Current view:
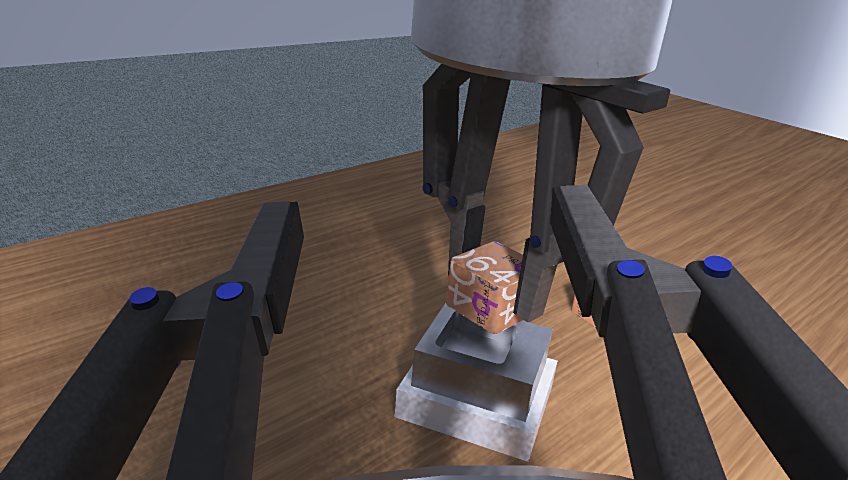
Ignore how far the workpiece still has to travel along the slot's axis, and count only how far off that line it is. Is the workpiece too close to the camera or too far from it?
Too far

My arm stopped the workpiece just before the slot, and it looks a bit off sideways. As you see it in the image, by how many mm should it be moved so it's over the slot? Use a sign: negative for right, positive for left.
+3.9 mm

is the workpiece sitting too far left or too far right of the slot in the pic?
too far right

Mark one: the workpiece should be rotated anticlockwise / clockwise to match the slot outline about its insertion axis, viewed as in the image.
anticlockwise
